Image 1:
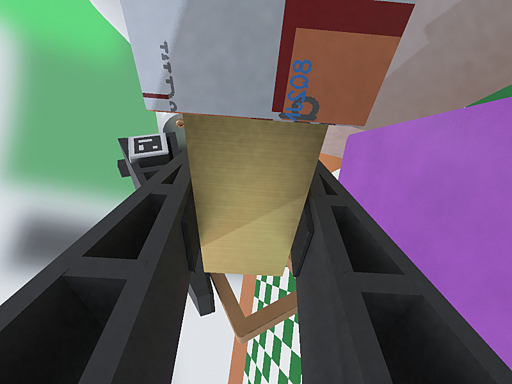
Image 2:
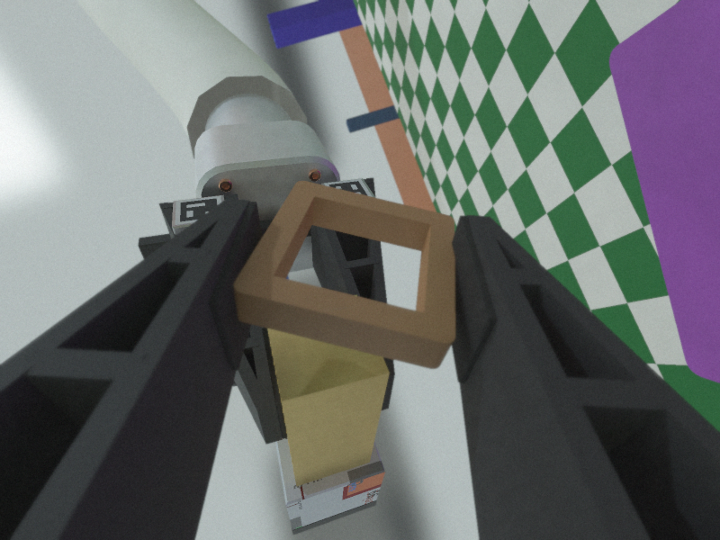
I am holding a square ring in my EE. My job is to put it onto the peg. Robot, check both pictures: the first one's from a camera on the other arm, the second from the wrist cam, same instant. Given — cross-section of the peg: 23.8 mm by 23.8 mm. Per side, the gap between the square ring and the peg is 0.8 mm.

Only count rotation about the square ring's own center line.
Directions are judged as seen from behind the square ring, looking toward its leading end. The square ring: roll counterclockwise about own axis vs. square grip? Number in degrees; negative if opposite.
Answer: -8.9
